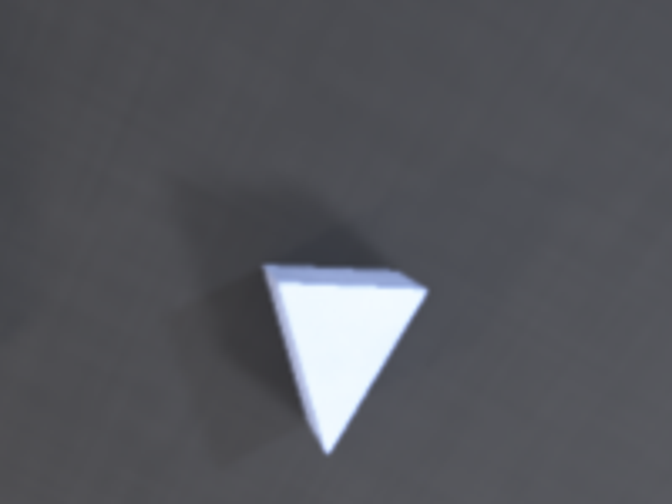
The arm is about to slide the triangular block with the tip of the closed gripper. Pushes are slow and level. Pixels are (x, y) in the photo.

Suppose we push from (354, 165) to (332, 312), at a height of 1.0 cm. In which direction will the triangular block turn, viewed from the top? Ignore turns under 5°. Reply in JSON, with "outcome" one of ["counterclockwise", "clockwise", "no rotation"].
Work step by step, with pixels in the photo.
In the photo, it goes mostly down.
The center of mass is at (333, 333). Projected to the push's height, it's at (329, 329).
The push's line passes through the center of mass.
Pushing down, through the center of mass, slides it with almost no turn.
Answer: {"outcome": "no rotation"}
